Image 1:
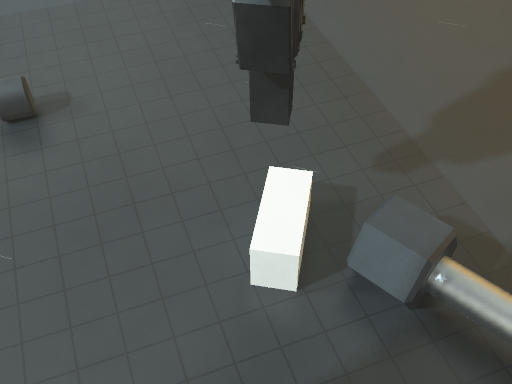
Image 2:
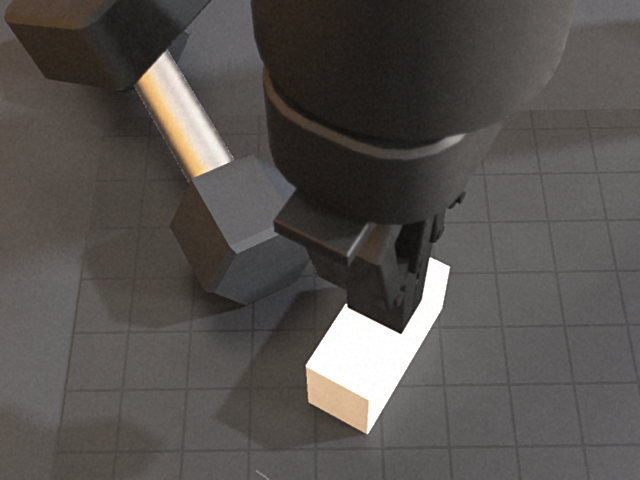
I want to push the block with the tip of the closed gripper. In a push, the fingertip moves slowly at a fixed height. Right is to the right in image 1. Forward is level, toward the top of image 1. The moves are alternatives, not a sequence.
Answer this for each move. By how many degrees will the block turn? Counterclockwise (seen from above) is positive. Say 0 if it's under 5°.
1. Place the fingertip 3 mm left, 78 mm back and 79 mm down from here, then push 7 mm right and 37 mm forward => 0
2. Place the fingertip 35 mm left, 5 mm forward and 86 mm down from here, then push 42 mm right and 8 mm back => -30
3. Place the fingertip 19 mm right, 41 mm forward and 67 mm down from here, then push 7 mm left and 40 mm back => 0
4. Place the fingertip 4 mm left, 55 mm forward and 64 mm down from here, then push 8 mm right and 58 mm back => 0
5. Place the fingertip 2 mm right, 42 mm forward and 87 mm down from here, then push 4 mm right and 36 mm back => 0
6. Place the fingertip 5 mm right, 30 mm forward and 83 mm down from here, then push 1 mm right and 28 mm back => 0
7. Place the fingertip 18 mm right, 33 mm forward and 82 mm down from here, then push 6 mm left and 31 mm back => 0
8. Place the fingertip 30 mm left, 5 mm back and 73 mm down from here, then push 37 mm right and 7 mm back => -19
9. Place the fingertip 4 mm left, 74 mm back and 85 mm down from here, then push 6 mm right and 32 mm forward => 0
